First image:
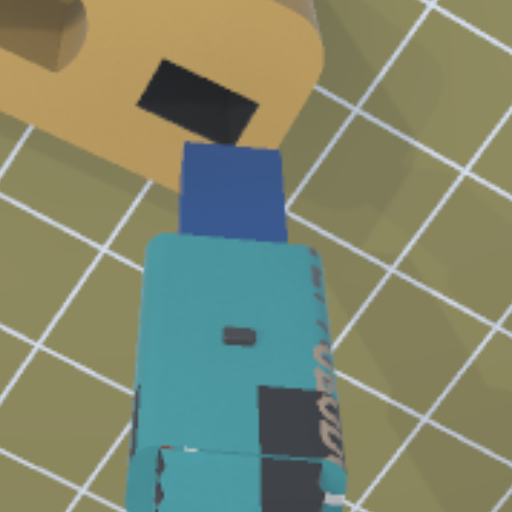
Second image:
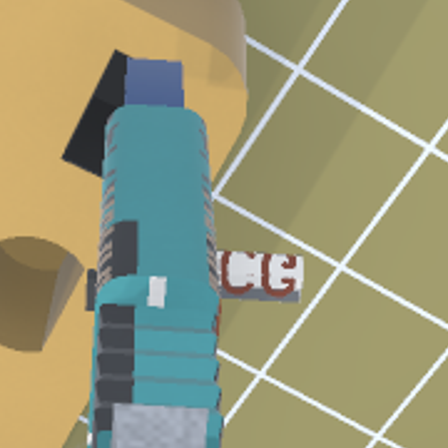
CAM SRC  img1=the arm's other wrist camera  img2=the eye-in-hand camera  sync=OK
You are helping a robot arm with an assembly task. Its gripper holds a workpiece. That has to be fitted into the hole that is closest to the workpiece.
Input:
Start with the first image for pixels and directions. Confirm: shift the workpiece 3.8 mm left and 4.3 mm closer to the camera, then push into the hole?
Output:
No. Swing the workpiece's back end 3° closer to the camera, pivoting on its leading end. Turn it 22° clockwise, as seen from its back end. Then make that move, and slide it straight in.
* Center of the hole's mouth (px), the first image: (197, 104)
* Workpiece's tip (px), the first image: (229, 163)
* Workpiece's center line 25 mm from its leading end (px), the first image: (232, 290)
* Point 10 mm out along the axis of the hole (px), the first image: (199, 143)
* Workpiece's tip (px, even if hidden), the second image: (150, 113)
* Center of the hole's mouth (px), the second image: (118, 120)
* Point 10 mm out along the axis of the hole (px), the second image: (112, 155)
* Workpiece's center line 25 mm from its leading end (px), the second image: (150, 220)
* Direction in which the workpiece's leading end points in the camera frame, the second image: [0.00, -0.56, 0.83]
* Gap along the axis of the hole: 8.1 mm
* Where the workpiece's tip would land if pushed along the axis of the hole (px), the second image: (153, 85)
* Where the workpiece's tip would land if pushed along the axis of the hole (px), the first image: (227, 132)
